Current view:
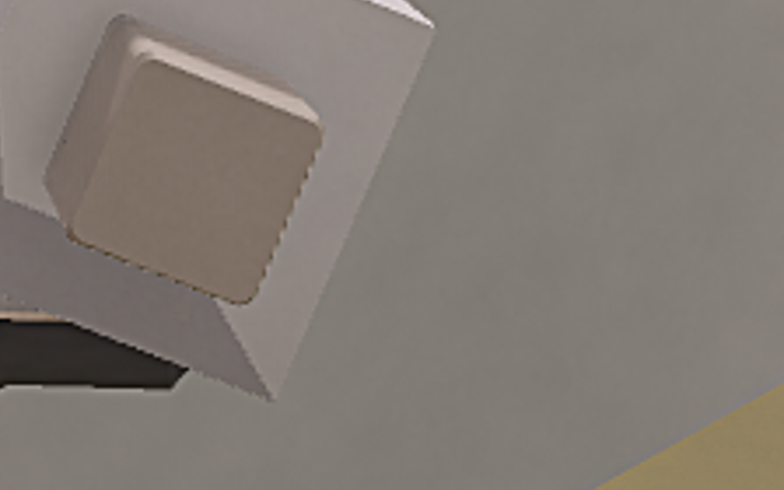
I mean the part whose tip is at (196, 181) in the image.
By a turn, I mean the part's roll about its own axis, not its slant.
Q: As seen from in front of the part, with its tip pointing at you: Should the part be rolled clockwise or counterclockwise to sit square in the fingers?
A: counterclockwise

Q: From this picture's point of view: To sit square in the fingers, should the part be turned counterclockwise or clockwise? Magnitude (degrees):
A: counterclockwise, 22°

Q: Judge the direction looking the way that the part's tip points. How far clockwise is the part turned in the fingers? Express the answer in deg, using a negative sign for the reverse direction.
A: -22
